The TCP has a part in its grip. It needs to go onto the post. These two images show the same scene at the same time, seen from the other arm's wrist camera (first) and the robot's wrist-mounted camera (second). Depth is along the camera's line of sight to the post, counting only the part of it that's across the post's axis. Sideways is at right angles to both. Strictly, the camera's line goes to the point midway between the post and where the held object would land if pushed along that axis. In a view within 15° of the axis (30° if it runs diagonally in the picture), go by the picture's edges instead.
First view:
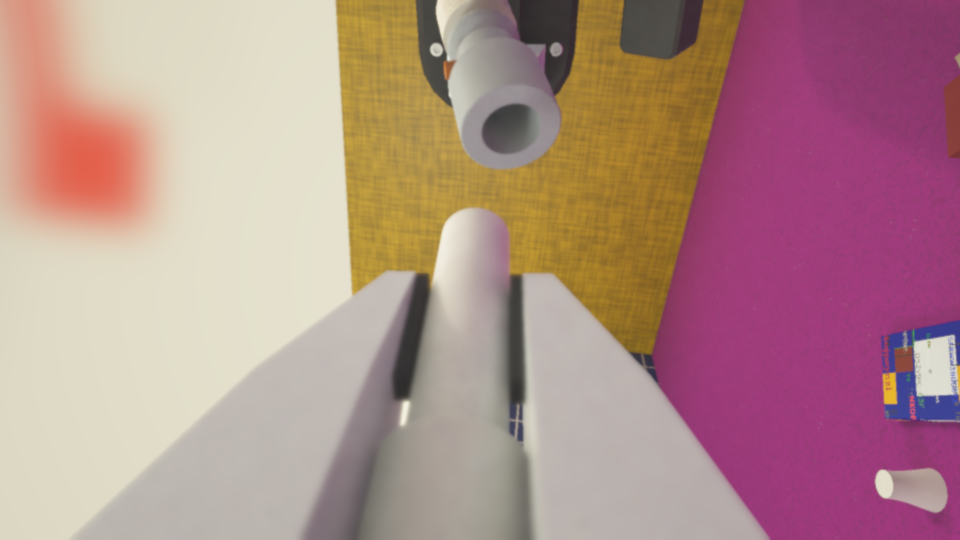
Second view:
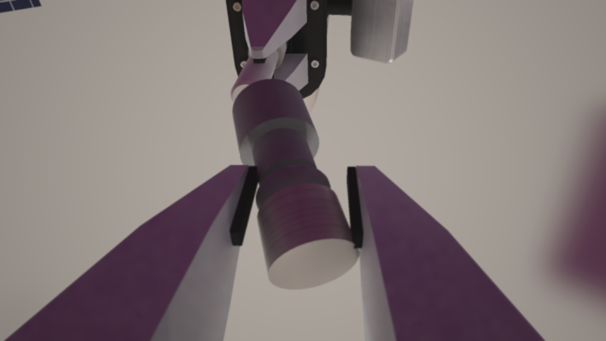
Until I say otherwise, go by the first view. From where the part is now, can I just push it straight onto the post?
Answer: Not yet. Swing the part's rear end 12° right and 16° farther from the camera, pivoting on its leading end. Move the part 6.4 mm left and 12.9 mm farther from the camera. Then guide it straight on.
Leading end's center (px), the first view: [511, 129]
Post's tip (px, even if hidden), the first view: [476, 234]
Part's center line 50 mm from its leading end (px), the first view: [475, 22]
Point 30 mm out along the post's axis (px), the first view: [482, 172]
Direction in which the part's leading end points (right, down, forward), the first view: [0.17, 0.76, -0.63]
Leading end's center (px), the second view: [268, 109]
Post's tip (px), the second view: [246, 97]
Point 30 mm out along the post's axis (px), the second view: [230, 135]
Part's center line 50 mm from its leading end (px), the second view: [306, 237]
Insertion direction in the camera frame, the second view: [0.05, -0.58, 0.82]
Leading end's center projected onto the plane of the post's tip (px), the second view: [277, 80]
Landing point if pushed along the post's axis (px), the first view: [511, 177]
